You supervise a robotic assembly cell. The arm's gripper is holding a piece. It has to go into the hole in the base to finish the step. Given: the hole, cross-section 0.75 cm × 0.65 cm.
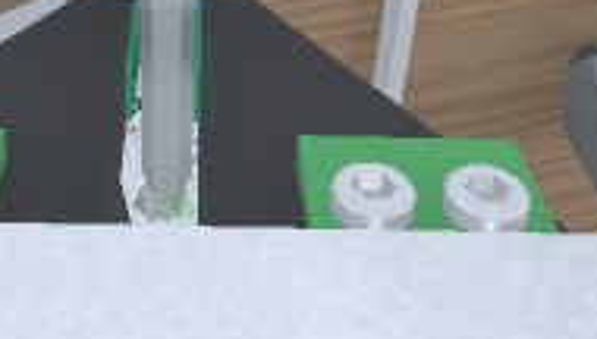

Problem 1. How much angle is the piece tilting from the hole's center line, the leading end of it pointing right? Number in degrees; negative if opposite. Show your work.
Leading end at [166, 177]
30 mm back along its center line: [167, 26]
If it were straight, that would be at [147, 14]
The difference has a component of 18.3 px right
At about 8.38 px/mm, that's 18.3 / 8.38 = 2.2 mm
Its back end leans asin(2.2 / 30) = 4° that way, so its leading end points left
Answer: -4
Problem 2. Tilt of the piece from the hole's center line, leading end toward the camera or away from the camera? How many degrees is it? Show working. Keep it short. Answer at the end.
If it were straight, the piece would be seen about 39° from end-on
It's seen about 35° from end-on
Its back end leans 39 - 35 = 4° toward the camera, so its leading end points away from the camera
Answer: Away, 4 deg
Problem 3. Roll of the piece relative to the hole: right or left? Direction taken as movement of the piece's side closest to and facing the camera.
Left
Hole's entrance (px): [159, 195]
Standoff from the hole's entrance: 2.8 mm
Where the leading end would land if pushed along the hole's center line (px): [168, 190]
